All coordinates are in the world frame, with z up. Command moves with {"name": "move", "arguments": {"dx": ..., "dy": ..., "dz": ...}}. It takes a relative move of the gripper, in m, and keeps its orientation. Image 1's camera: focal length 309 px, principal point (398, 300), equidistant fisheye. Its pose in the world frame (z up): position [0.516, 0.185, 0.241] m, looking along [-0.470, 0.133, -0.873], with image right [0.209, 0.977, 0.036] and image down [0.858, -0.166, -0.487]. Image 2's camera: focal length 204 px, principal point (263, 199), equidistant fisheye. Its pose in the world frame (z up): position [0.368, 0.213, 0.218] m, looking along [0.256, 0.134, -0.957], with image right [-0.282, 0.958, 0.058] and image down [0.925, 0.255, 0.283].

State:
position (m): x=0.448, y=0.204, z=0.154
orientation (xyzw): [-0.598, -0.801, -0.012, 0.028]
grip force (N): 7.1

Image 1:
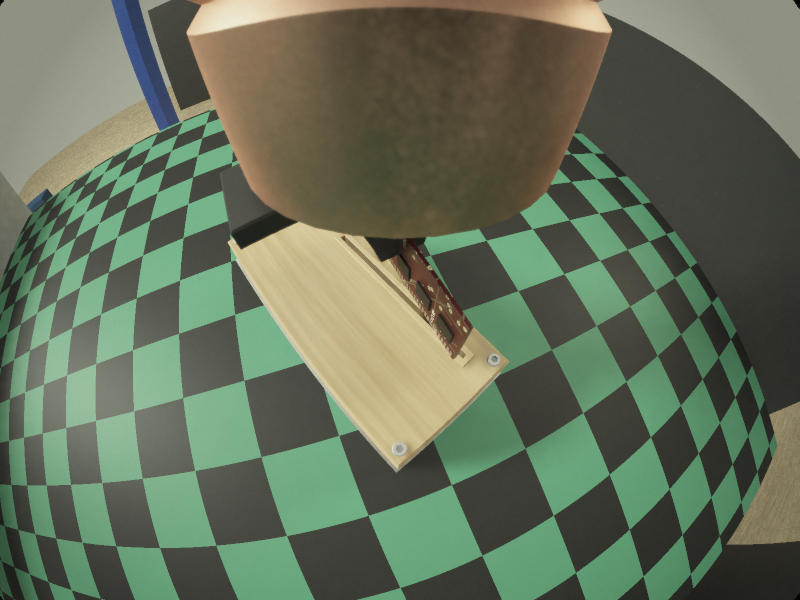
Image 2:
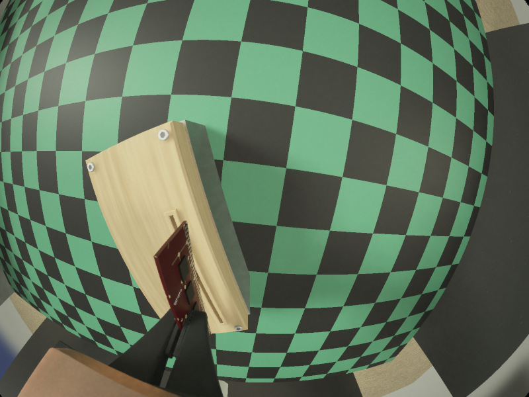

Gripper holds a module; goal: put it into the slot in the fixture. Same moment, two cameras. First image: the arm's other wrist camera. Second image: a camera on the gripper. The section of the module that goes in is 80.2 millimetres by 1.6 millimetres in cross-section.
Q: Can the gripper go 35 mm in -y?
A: {"name": "move", "arguments": {"dx": 0.000, "dy": -0.035, "dz": 0.000}}
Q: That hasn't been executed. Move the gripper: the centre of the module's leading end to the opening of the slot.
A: {"name": "move", "arguments": {"dx": 0.001, "dy": -0.002, "dz": -0.008}}
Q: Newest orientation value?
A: [-0.598, -0.801, -0.012, 0.028]
